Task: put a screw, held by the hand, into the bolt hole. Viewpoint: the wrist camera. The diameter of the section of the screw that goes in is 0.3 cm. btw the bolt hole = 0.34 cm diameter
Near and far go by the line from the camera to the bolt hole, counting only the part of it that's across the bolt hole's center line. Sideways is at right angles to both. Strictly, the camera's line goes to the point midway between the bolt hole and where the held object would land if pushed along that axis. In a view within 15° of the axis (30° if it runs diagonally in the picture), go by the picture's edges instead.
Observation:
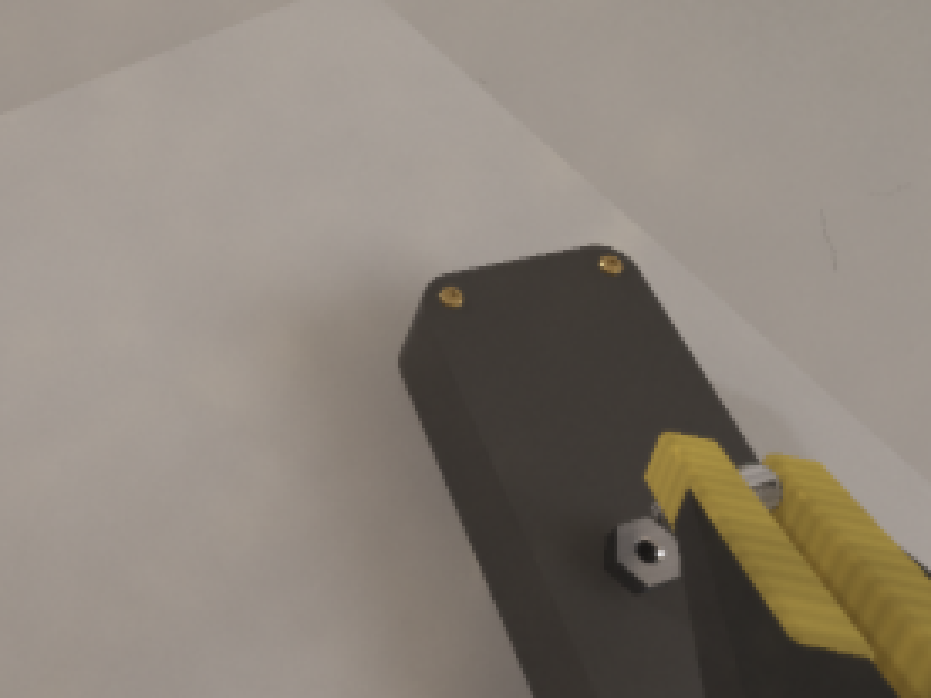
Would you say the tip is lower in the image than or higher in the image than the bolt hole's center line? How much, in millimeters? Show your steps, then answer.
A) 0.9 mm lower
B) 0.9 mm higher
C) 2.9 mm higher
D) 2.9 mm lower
Tip at (661, 512), bolt hole at (648, 550)
Gap along the axis ≈ 4.8 mm
Pushed straight in, it lands at (646, 524)
Its miss has a component of 21.8 px up in the image
Scale that way ≈ 7.63 px/mm
Offset = 21.8 / 7.63 = 2.9 mm
Final answer: C
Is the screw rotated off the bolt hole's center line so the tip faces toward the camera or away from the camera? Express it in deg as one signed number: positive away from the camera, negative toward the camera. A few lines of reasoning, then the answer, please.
Tip at (661, 512)
20 mm back along its center line: (733, 494)
If it were straight, that would be at (732, 455)
The difference has a component of 22.8 px toward the camera
At about 6.54 px/mm, that's 22.8 / 6.54 = 3.5 mm
Its back end leans asin(3.5 / 20) = 10° that way, so its tip points away from the camera
Final answer: 10
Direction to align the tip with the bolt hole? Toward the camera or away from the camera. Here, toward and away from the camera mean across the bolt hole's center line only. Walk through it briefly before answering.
Tip at (661, 512), bolt hole at (648, 550)
Gap along the axis ≈ 4.8 mm
Pushed straight in, it lands at (646, 524)
Its miss has a component of 15.9 px away from the camera
Scale that way ≈ 5.83 px/mm
Offset = 15.9 / 5.83 = 2.7 mm
Final answer: toward
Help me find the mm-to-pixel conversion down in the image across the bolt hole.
7.7
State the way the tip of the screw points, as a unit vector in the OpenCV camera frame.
[-0.05, 0.36, 0.93]
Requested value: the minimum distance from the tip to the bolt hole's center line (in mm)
4.0
